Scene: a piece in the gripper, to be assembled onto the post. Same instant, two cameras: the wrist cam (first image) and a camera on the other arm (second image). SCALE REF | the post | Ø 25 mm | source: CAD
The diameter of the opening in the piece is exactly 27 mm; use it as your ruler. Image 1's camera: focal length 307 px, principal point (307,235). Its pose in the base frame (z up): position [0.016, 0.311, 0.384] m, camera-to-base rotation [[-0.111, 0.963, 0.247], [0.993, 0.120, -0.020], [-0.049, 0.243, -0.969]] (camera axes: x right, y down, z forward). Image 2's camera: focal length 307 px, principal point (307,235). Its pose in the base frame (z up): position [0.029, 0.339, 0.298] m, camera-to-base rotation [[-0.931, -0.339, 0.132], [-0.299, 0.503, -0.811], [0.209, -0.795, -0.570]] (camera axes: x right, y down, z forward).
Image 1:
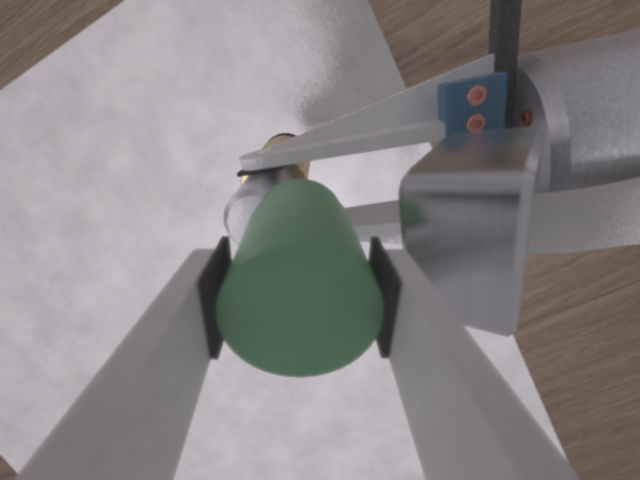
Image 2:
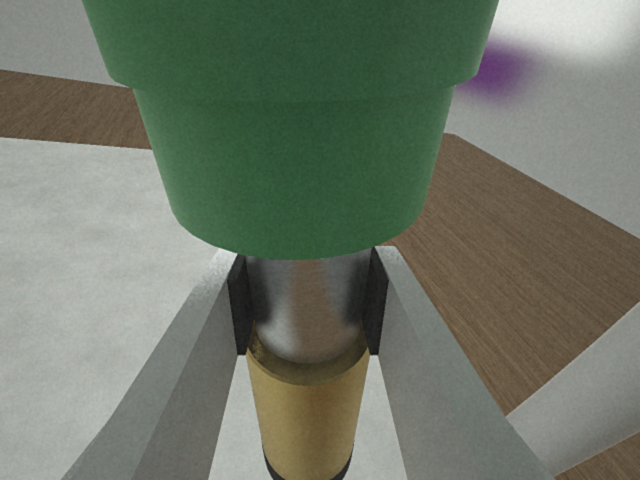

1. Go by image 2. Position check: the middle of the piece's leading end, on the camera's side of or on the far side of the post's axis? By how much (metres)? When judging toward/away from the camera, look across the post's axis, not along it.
0.015 m to the camera's side
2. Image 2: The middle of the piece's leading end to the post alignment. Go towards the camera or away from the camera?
away
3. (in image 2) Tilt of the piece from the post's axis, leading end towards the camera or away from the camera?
away
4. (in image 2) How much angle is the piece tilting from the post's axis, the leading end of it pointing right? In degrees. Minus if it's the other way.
0
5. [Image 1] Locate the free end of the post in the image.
(257,224)
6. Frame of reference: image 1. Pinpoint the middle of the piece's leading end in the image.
(300,220)
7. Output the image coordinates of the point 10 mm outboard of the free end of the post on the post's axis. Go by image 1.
(252,237)
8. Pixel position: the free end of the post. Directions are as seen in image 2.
(307,149)
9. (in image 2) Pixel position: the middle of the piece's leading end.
(298,181)
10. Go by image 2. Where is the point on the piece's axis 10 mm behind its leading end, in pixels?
(296,93)
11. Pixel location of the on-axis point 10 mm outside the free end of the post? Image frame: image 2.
(307,82)
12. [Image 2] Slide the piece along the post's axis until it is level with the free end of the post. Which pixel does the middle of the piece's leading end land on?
(298,189)
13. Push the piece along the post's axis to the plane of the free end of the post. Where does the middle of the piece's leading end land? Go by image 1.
(300,219)
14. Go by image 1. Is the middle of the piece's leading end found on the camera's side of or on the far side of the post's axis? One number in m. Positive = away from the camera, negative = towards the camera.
-0.006
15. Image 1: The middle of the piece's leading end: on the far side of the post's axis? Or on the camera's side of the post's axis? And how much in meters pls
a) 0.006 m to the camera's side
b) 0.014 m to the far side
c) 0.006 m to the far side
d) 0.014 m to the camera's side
a
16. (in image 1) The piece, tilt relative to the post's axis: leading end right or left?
left
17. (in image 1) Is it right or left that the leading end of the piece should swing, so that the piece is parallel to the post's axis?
right
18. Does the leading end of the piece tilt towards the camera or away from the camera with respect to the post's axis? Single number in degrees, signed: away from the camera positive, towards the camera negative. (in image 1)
1
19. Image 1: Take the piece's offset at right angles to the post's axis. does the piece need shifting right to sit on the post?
no
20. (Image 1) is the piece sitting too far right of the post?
yes
